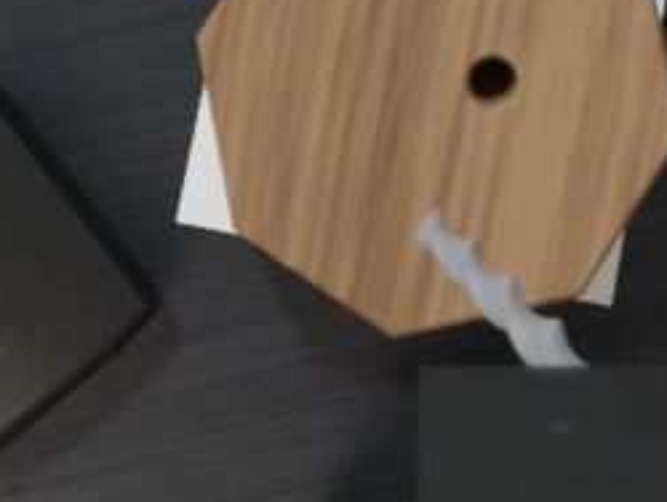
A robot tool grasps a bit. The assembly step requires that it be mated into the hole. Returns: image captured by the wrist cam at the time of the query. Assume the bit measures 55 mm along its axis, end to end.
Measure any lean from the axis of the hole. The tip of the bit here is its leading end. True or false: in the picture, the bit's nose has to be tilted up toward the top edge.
False

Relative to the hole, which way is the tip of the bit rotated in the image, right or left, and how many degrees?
Left, 16 degrees

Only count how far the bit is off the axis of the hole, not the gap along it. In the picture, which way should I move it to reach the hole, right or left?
right

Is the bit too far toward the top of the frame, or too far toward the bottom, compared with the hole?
Too far toward the bottom

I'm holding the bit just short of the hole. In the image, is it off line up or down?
down
